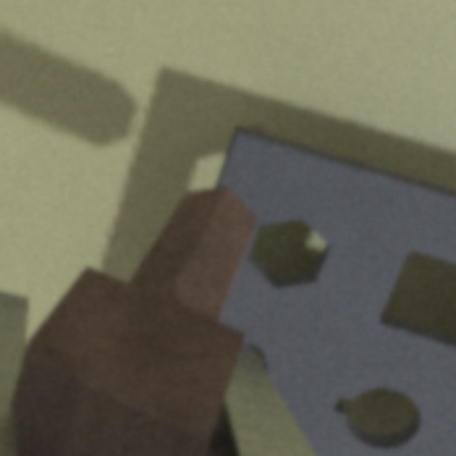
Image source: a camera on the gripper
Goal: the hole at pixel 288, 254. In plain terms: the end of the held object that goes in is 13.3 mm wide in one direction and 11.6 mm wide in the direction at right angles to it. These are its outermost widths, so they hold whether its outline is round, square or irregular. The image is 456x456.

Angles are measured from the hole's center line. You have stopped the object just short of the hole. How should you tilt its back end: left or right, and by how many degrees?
Right, 10°

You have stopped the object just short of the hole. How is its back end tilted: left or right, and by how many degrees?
Left, 10°

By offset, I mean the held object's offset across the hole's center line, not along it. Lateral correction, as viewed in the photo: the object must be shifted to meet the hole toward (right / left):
Right

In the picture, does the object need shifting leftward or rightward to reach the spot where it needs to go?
It needs shifting rightward.

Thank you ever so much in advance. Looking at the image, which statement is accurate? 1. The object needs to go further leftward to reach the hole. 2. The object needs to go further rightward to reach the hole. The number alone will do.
2

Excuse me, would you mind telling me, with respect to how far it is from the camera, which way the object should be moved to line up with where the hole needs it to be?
Farther from the camera

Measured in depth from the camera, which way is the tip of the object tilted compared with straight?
Away from the camera

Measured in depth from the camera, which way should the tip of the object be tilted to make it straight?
Toward the camera
